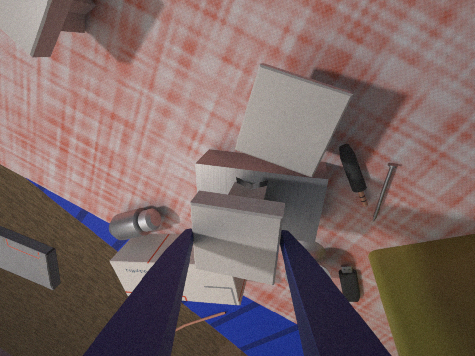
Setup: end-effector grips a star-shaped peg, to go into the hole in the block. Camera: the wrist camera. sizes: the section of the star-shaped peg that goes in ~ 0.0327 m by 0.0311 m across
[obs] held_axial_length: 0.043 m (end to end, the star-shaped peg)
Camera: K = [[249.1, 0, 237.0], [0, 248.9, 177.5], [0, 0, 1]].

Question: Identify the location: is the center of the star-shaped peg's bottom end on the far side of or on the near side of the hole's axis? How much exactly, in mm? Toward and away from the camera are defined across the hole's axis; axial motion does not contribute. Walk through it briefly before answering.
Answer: Leading end at [250, 201], hole at [250, 197]
Gap along the axis ≈ 3.4 mm
Pushed straight in, it lands at [250, 199]
Its miss has a component of 1.4 px to the far side
Scale that way ≈ 1.28 px/mm
Offset = 1.4 / 1.28 = 1.1 mm
Final answer: far side, 1.1 mm
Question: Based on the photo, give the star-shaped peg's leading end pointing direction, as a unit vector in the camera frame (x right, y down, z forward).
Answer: [0.23, -0.44, 0.87]
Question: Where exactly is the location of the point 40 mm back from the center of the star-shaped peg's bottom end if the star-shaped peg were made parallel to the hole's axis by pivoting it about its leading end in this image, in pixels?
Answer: [235, 243]
